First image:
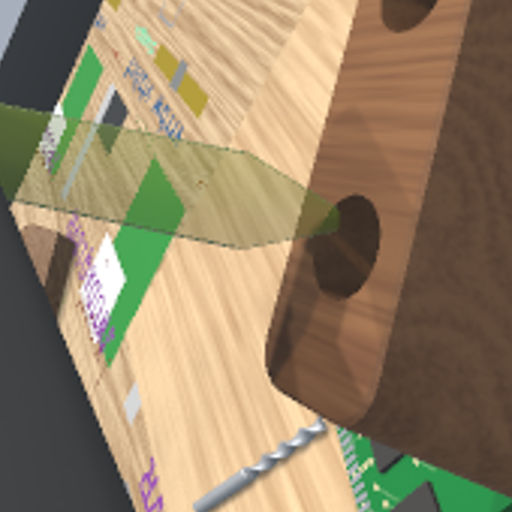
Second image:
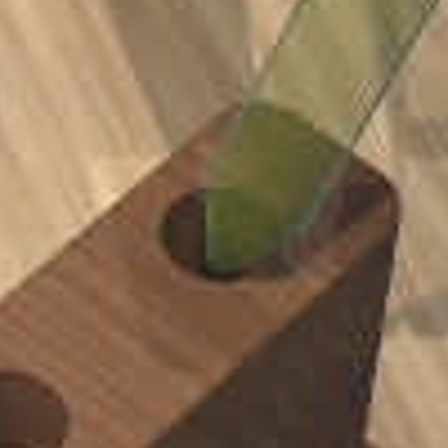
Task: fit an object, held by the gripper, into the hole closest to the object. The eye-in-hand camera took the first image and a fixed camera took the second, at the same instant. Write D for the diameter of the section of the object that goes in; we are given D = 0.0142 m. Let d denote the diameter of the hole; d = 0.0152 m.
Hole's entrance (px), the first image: (345, 246)
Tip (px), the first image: (334, 219)
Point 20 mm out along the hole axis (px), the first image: (212, 192)
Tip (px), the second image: (222, 260)
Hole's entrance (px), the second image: (220, 234)
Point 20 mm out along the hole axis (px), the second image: (233, 129)
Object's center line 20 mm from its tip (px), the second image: (279, 160)
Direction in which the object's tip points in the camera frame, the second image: [-0.28, 0.69, 0.67]
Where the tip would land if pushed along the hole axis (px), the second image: (222, 263)
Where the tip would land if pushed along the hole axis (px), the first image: (339, 220)

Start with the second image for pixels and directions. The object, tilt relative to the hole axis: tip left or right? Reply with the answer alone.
Left

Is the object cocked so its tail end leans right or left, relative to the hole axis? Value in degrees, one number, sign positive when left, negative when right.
-15

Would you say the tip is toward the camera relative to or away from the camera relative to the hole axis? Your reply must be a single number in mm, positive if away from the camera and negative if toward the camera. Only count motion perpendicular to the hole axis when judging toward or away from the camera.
-4.6

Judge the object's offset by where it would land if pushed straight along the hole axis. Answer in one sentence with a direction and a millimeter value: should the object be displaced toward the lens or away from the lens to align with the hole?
It should be displaced 4.6 mm away from the lens.

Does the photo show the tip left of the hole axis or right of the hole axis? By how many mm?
0.7 mm right

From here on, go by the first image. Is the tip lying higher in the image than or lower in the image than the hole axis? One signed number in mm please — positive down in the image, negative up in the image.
-3.1

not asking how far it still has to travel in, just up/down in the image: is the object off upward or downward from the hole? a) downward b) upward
b

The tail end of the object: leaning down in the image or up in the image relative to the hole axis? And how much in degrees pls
11° down

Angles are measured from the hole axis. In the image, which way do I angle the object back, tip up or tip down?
Tip down
